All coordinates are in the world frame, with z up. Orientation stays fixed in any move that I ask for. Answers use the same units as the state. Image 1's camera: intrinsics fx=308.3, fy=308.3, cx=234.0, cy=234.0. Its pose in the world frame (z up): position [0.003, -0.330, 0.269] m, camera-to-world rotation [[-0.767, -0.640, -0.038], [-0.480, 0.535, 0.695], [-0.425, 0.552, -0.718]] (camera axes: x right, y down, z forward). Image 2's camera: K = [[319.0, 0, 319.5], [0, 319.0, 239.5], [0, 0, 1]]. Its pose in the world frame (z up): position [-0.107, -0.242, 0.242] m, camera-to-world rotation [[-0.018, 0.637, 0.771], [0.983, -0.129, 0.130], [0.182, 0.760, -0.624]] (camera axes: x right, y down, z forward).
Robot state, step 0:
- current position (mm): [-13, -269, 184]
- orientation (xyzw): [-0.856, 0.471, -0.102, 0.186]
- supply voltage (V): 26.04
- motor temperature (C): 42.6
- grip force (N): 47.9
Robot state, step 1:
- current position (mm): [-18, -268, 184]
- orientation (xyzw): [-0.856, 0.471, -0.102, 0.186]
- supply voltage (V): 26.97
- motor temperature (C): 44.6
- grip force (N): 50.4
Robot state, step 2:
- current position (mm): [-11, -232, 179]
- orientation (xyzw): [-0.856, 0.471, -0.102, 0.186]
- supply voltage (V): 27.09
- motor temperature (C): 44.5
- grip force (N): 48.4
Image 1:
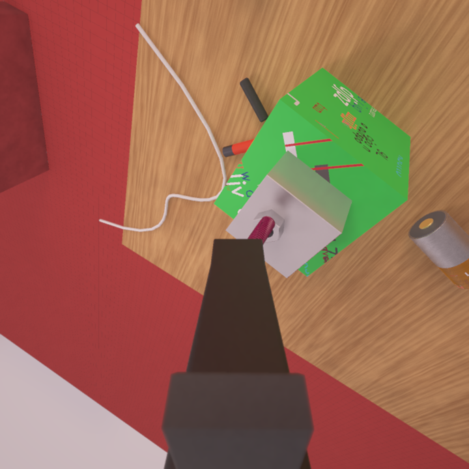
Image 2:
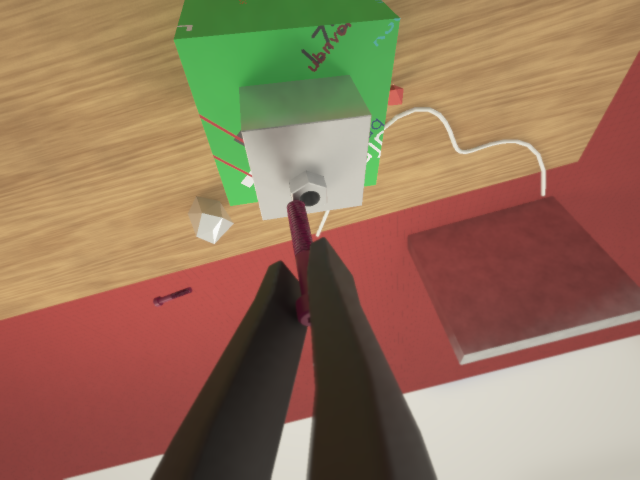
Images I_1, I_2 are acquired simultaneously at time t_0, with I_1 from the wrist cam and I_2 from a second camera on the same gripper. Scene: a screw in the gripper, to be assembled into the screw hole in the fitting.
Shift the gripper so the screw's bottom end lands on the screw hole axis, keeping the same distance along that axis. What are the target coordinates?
[-13, -226, 179]

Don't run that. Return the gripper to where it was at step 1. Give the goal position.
[-18, -268, 184]

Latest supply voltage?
27.09 V
